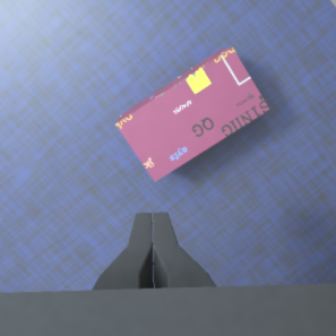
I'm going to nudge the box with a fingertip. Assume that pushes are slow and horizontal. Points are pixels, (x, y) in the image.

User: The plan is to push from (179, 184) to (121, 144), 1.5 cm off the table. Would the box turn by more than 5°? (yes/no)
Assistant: yes
